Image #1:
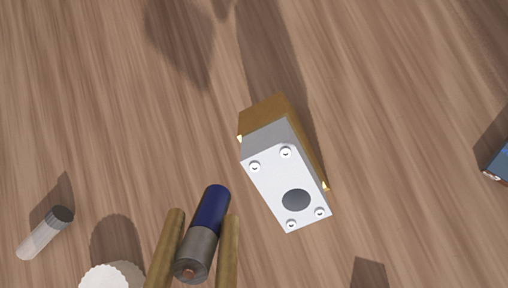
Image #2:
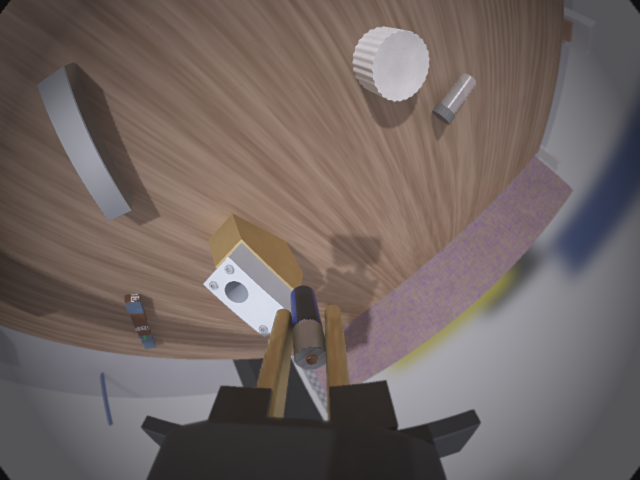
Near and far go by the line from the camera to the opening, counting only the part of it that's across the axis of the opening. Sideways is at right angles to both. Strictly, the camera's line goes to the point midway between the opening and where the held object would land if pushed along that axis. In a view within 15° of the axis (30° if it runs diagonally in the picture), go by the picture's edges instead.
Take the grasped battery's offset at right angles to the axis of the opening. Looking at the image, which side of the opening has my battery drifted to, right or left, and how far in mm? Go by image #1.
Left, 41.2 mm
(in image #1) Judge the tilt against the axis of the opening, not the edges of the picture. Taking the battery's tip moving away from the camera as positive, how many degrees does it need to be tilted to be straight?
-3°
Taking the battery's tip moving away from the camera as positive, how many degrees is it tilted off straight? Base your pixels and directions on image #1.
3°
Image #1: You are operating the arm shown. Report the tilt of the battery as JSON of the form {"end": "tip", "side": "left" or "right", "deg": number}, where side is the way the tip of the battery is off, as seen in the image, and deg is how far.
{"end": "tip", "side": "right", "deg": 7}
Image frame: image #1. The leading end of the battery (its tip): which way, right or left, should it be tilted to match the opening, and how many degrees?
Left, 7°
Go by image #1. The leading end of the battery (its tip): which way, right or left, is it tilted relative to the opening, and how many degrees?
Right, 7°
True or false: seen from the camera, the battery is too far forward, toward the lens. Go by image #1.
True
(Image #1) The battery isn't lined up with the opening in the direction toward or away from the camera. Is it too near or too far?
Too near
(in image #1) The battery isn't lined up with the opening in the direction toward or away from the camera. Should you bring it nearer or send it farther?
Farther
